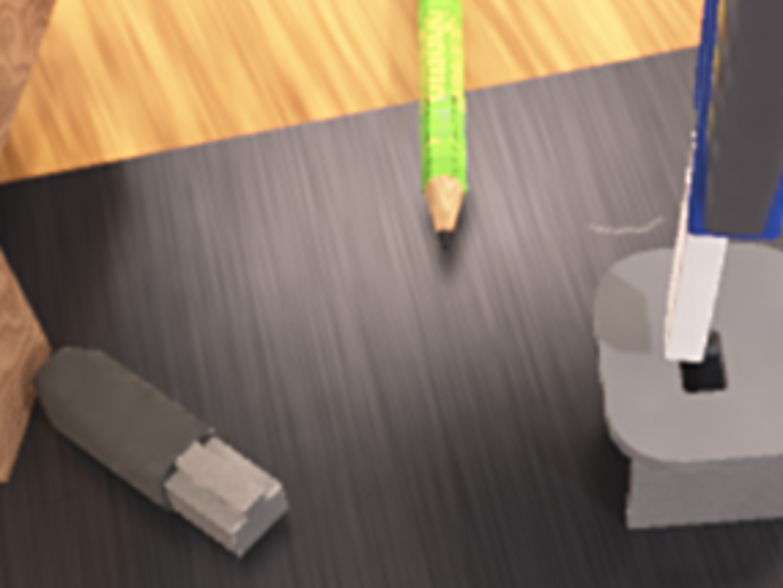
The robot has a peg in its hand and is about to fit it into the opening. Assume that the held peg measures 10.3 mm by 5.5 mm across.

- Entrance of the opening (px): [701, 361]
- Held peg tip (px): [685, 329]
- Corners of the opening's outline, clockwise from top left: [674, 332], [719, 329], [729, 390], [683, 394]
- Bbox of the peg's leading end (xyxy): [664, 298, 705, 362]
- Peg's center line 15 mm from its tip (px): [696, 265]
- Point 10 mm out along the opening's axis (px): [708, 314]
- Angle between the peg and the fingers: 7.8 degrees
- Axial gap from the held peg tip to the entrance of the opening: 7 mm
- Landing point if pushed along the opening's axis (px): [680, 361]
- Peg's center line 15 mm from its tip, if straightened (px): [695, 253]
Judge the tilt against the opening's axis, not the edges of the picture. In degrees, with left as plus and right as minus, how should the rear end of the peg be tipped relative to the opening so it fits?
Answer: +1.8°
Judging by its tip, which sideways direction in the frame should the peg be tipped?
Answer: Right
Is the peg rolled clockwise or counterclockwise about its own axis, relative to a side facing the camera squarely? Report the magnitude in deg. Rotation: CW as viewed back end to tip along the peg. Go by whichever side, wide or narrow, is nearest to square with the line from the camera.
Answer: 5.6 degrees counterclockwise
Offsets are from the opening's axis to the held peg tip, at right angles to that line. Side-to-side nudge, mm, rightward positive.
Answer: 3 mm
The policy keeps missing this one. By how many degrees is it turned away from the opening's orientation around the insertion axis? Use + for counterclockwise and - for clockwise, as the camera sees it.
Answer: -9.6°
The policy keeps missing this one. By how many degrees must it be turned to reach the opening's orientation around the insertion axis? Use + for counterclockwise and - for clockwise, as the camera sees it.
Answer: 9.6°
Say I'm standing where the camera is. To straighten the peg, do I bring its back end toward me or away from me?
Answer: Away
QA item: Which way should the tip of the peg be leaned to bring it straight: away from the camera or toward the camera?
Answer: The tip should be leaned 7.6° toward the camera.
